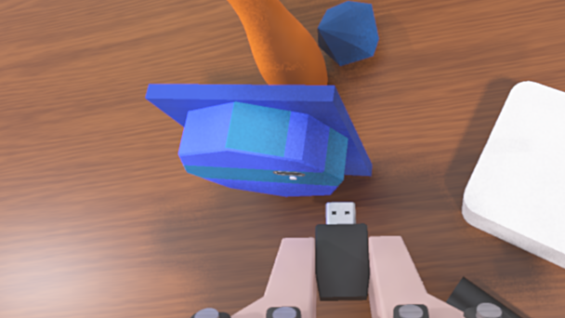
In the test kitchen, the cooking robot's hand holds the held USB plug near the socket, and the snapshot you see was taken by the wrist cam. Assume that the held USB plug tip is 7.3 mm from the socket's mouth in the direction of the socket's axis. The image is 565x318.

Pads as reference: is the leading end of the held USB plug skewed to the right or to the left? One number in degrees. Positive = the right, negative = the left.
0.0

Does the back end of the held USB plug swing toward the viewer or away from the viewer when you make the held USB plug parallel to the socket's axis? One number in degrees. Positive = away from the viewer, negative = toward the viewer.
13.3

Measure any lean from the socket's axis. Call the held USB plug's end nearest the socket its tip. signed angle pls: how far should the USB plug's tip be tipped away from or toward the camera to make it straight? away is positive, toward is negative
-13.3°

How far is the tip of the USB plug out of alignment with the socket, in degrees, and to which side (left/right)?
6.9 degrees, left

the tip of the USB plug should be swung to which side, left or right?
right

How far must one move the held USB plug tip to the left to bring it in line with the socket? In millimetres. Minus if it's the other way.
15.8

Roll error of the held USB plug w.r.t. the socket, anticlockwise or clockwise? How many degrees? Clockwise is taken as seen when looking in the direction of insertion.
clockwise, 11.6°

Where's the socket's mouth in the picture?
(289,173)

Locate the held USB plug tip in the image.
(340,203)

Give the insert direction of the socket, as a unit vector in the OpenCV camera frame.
[0.12, -0.94, 0.33]

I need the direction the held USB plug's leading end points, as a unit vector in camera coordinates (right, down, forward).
[-0.01, -0.85, 0.53]

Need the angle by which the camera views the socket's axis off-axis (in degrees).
75.7°

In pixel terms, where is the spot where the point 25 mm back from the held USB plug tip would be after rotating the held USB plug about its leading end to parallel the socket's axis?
(330,295)

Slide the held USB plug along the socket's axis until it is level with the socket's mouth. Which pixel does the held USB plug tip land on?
(343,179)
